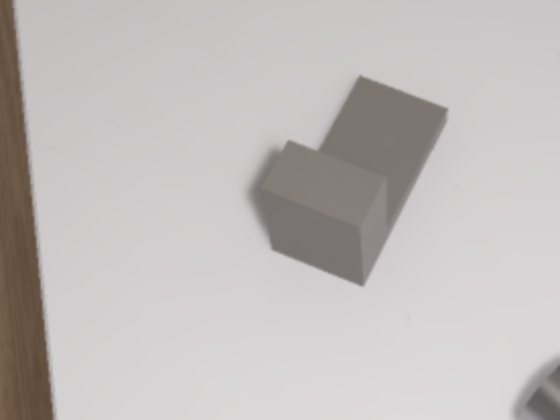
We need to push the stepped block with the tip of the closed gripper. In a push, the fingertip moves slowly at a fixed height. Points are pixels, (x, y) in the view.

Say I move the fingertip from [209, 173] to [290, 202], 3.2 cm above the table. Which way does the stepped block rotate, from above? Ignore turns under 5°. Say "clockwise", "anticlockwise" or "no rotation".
anticlockwise
